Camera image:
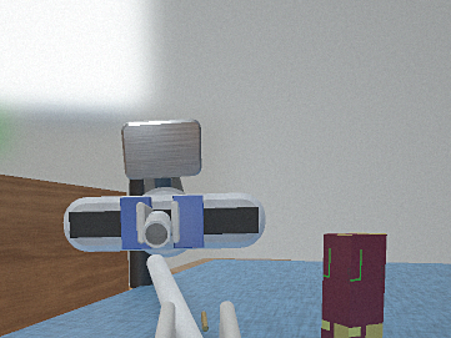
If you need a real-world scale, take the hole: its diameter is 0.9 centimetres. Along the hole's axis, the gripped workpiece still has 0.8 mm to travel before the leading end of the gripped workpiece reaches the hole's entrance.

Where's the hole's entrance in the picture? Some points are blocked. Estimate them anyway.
(156, 234)
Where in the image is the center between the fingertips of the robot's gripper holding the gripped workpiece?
(197, 333)
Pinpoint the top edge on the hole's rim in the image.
(156, 223)
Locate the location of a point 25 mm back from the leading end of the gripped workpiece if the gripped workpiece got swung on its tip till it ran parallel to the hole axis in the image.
(152, 283)
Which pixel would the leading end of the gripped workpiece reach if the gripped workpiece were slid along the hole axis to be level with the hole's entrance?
(156, 262)
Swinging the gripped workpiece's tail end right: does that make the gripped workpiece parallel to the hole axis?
no
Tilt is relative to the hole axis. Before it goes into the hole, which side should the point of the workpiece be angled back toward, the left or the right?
It should be angled back toward the right.
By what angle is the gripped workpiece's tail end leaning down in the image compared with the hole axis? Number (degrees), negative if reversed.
+1
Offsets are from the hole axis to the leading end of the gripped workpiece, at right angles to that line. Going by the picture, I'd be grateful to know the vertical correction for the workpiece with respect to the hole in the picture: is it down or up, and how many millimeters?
Up, 11.7 mm
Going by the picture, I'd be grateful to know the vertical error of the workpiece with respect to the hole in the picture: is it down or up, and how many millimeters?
Down, 11.7 mm
